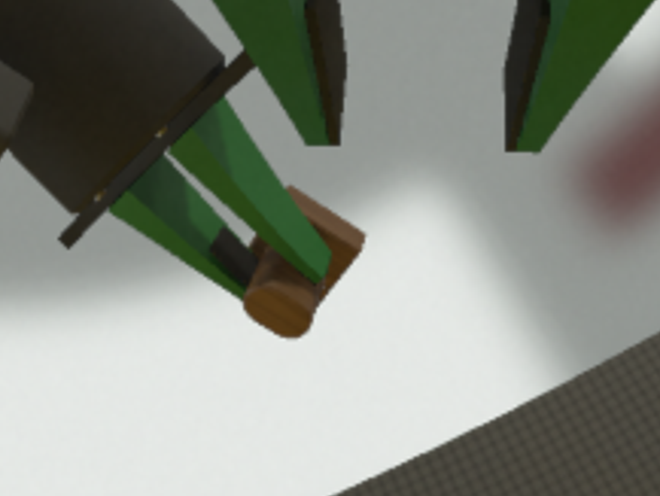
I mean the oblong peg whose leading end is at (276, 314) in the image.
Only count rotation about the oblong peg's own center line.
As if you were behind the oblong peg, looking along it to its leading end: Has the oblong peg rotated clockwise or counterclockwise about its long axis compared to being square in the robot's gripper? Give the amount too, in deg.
15 degrees clockwise
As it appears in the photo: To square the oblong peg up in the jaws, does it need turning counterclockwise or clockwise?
clockwise
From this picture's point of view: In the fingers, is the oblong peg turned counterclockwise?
yes
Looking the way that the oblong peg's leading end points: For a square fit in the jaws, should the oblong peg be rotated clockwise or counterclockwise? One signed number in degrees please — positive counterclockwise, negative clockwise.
15
